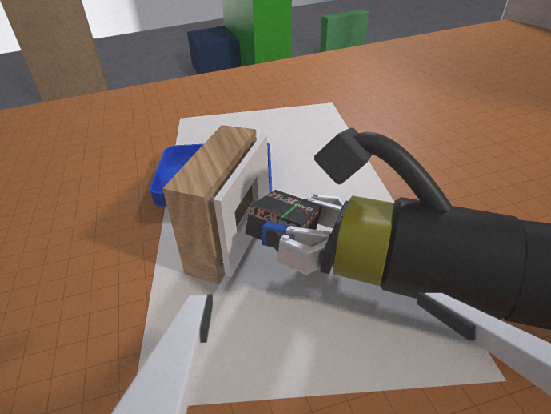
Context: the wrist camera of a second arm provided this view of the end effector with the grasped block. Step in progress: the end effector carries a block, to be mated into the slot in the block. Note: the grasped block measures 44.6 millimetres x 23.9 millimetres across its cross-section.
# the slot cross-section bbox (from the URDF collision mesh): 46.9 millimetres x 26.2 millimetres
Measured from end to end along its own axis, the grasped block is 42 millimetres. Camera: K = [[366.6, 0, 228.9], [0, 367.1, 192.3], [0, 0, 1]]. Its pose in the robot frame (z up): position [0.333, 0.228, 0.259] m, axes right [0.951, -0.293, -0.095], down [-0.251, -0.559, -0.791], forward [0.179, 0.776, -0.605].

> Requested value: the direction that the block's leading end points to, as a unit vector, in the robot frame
[-0.65, 0.76, 0.06]
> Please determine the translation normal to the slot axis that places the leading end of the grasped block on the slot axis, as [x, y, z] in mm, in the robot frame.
[0.5, 0.6, 1.1]
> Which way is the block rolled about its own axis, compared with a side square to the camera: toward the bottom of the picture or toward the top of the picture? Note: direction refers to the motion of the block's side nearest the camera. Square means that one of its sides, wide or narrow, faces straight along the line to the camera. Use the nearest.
Down
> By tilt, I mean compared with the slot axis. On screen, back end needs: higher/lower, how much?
Higher, 8°
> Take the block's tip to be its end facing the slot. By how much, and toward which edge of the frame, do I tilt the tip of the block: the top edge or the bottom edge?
8° toward the bottom edge
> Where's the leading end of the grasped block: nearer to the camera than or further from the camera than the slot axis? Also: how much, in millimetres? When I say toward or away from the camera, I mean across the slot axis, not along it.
Hard to tell from this view: somewhere between 4 mm nearer and 7 mm further. I'd look again from closer, or from another side.
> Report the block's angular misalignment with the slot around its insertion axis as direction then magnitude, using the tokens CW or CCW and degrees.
CW 19
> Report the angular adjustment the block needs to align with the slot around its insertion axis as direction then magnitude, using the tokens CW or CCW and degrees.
CCW 19
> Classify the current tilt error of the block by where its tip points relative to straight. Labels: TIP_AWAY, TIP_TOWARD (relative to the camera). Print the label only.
TIP_AWAY
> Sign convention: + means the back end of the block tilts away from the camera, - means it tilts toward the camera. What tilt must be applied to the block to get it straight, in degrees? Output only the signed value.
+4
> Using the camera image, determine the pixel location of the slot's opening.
[247, 205]
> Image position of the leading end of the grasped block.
[260, 210]
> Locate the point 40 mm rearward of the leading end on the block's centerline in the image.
[307, 228]
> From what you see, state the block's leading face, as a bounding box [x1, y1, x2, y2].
[245, 189, 274, 232]
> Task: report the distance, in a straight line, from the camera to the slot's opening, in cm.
29.7 cm
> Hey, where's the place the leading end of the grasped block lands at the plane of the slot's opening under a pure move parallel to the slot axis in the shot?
[247, 207]
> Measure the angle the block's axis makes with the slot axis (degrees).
9 degrees
